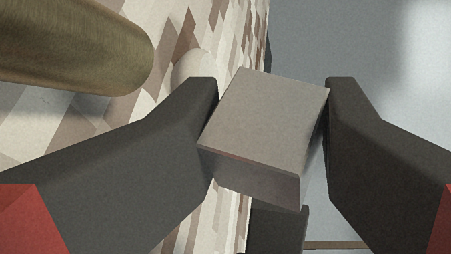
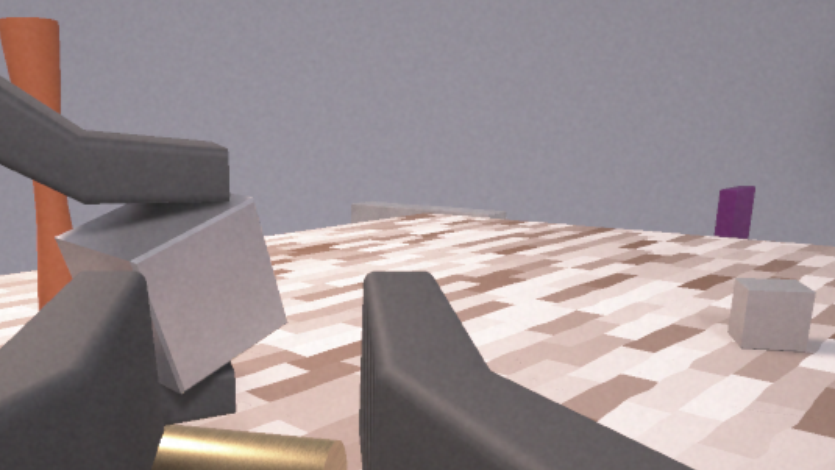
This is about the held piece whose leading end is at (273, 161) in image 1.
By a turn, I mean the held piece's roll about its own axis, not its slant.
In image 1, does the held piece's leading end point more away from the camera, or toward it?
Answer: Away
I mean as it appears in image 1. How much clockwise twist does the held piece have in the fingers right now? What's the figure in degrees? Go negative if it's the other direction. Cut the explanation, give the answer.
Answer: +18
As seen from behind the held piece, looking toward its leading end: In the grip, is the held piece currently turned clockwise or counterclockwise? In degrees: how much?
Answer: Clockwise, 18 degrees
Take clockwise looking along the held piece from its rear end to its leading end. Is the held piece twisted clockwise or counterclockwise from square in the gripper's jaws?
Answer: Clockwise
